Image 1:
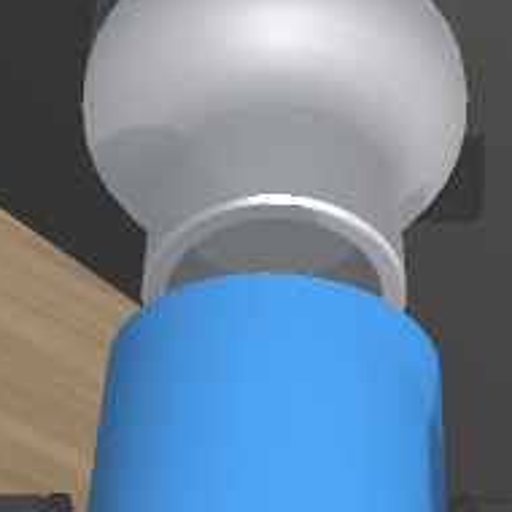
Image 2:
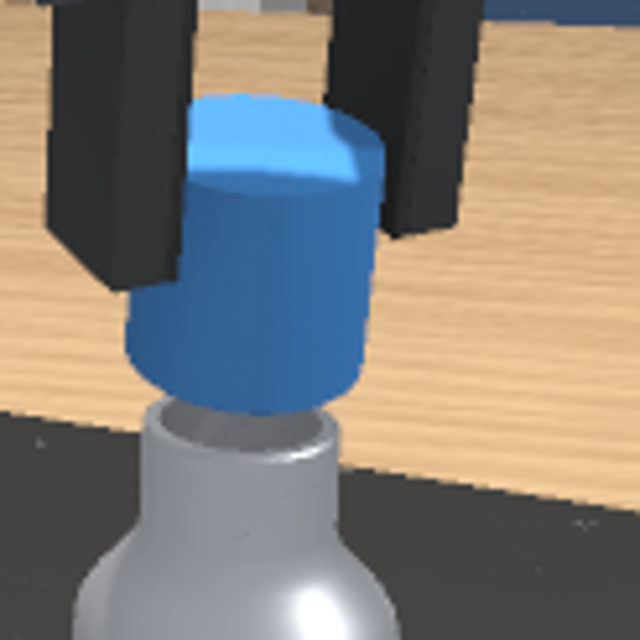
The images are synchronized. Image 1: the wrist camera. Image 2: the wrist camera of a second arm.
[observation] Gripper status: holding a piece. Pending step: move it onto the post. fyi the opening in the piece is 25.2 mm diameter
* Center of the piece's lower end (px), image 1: (274, 372)
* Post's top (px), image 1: (274, 300)
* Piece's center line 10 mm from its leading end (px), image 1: (268, 481)
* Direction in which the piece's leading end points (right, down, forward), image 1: [0.01, -0.63, 0.78]
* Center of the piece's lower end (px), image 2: (242, 354)
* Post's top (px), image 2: (240, 420)
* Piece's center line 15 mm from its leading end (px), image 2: (251, 243)
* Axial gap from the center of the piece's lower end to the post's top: 8.4 mm
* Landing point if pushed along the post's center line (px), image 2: (240, 420)
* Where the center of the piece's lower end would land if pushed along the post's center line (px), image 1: (274, 300)

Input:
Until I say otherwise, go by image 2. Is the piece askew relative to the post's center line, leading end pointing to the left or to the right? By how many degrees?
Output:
3° left

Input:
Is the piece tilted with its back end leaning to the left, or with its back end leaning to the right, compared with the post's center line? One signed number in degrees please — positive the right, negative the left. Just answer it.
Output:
3

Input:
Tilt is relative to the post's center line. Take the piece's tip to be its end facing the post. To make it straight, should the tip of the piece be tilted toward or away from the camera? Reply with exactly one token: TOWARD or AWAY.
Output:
TOWARD

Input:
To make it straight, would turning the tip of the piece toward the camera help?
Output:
Yes
